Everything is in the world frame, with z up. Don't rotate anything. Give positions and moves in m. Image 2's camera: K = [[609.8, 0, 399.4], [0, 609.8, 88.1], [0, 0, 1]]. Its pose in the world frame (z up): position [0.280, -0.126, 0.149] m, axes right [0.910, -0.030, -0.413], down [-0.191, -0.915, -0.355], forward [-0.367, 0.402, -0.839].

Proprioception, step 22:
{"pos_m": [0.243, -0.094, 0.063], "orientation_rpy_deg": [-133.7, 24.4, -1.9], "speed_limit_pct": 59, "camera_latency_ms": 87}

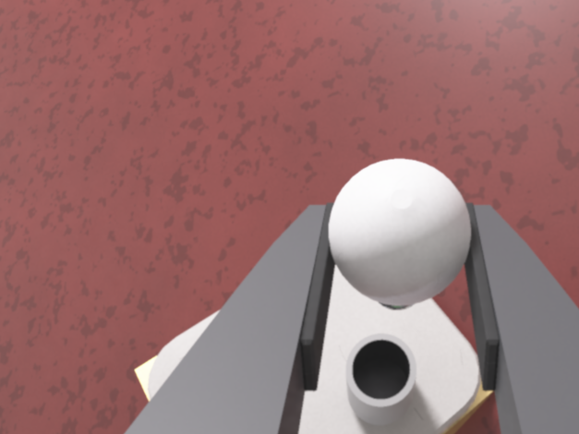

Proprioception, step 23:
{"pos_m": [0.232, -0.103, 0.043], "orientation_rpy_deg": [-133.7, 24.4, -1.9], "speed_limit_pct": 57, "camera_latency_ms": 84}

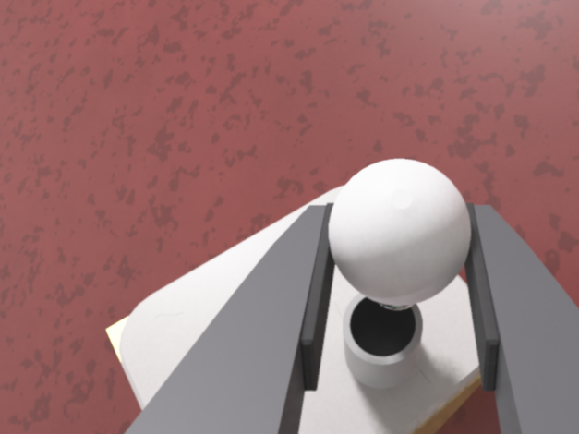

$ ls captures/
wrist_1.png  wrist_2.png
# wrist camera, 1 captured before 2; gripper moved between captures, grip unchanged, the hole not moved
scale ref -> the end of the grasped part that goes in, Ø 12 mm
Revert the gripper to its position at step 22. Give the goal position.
[0.243, -0.094, 0.063]
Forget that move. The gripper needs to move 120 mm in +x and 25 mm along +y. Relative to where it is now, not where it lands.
[0.120, 0.025, 0.000]
